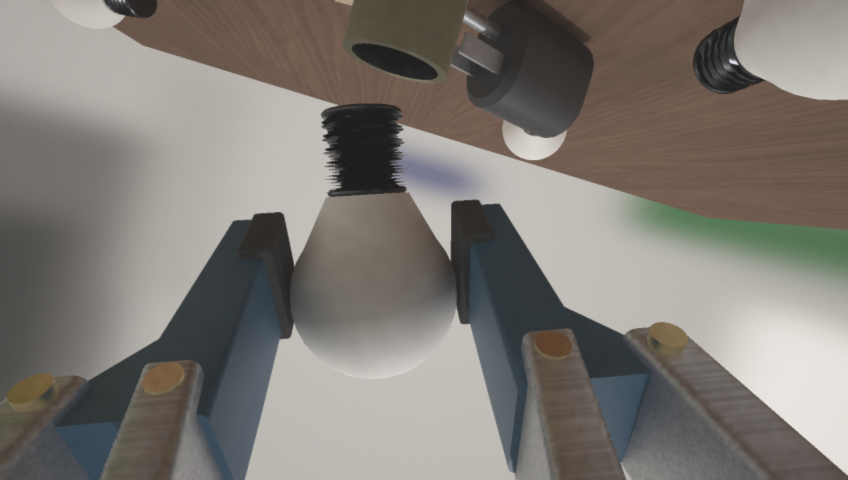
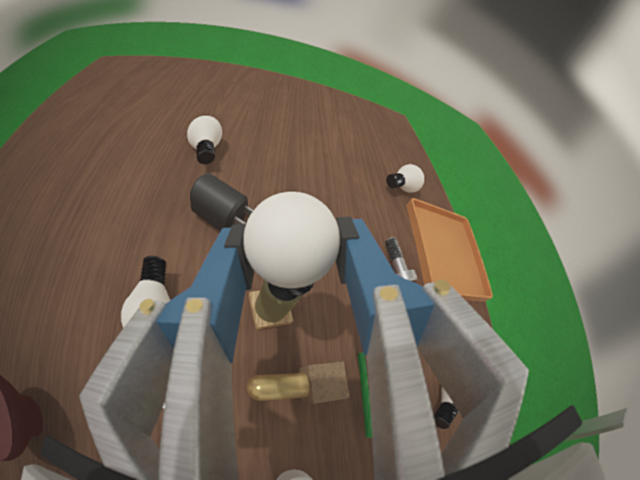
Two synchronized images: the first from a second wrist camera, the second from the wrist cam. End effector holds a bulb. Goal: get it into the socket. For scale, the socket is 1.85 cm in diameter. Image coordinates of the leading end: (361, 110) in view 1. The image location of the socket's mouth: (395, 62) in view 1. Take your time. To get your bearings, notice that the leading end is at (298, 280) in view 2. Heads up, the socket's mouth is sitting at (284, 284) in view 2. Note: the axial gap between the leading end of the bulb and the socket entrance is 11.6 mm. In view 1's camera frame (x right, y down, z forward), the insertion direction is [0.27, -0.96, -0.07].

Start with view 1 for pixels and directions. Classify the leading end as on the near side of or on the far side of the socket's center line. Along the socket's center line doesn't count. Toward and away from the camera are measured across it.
Near side
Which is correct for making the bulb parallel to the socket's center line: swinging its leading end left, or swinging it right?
Right
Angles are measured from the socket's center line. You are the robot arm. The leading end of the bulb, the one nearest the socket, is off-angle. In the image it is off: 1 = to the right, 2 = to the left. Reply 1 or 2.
2
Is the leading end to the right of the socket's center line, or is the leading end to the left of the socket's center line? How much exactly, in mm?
4.0 mm left
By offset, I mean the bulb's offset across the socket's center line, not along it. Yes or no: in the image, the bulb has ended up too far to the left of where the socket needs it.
Yes
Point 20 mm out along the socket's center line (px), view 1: (369, 157)
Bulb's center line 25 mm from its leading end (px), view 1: (370, 233)
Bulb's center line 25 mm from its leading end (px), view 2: (294, 256)
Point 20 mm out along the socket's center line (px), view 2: (294, 268)
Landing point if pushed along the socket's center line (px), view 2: (292, 288)
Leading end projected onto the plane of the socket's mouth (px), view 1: (376, 54)
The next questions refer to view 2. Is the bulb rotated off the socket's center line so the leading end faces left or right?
Right
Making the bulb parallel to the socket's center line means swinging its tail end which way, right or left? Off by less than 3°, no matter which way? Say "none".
Right
